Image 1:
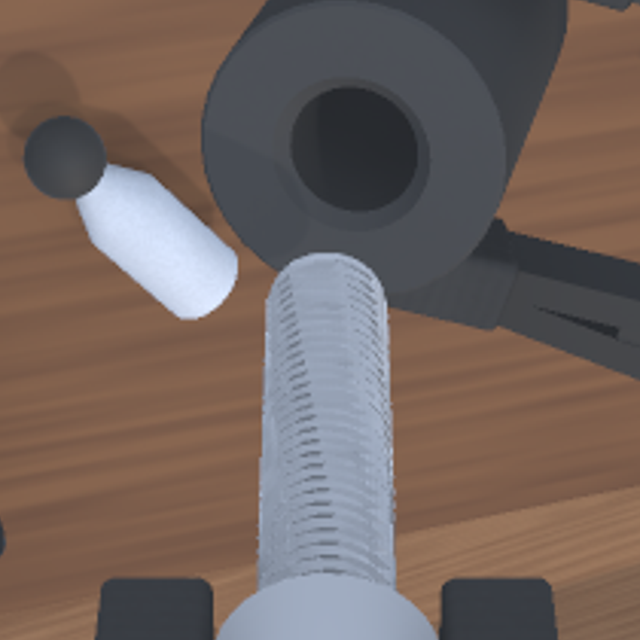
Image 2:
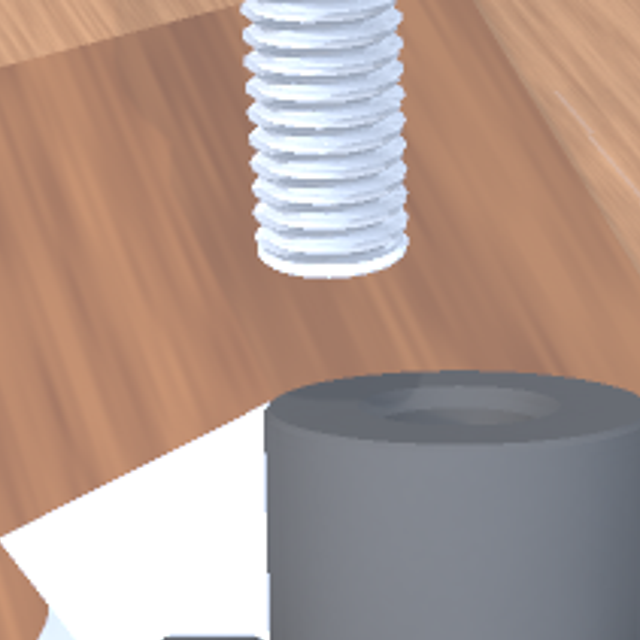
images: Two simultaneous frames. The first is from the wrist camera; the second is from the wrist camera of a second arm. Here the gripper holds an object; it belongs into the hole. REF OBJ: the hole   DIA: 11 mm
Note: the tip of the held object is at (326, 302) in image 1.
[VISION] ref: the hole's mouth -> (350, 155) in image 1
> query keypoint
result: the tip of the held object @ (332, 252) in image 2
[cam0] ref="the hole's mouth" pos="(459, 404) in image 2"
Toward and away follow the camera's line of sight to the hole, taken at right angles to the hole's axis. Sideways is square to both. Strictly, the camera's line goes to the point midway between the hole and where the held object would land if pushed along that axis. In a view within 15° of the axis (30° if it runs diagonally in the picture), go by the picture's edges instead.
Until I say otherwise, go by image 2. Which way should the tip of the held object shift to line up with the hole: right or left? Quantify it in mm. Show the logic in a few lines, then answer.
Tip at (332, 252), hole at (459, 404)
Gap along the axis ≈ 10.5 mm
Pushed straight in, it lands at (335, 413)
Its miss has a component of 123.9 px left
Scale that way ≈ 15.08 px/mm
Offset = 123.9 / 15.08 = 8.2 mm
=> 8.2 mm right
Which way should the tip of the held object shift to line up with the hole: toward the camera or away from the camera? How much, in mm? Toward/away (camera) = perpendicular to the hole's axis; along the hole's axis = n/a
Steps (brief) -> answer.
Image 2: tip at (332, 252), hole at (459, 404)
Image 1: tip at (326, 302), hole at (350, 155)
Let g be the gap along the axis, d the offset away from image 2's camera, and s the offset to the right in image 2
s ≈ -8.2 mm
In image 2 it looks 9.7 mm out along the axis: 0.98 g + 0.19 d = 9.7
In image 1 it looks 4.1 mm across the axis (right is positive): -0.98 d - 0.17 s = 4.1
Solving: g = 10.4 mm, d = -2.8 mm
=> 2.8 mm away
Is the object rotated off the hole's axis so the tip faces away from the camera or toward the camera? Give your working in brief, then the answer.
If it were straight, the object would be seen about 82° from end-on
It's seen about 69° from end-on
Its rear end leans 82 - 69 = 13° toward the camera, so its tip points away from the camera
=> Away
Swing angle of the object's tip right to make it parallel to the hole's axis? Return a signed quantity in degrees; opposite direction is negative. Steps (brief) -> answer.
Tip at (332, 252)
10 mm back along its center line: (325, 99)
If it were straight, that would be at (330, 92)
The difference has a component of 3.7 px left
At about 15.96 px/mm, that's 3.7 / 15.96 = 0.2 mm
Its rear end leans asin(0.2 / 10) = 1° that way, so its tip points right
=> -1
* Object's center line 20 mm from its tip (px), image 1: (326, 435)
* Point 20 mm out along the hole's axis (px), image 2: (459, 97)
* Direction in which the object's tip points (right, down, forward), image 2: [0.02, 0.85, 0.52]
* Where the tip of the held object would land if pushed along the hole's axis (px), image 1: (352, 251)
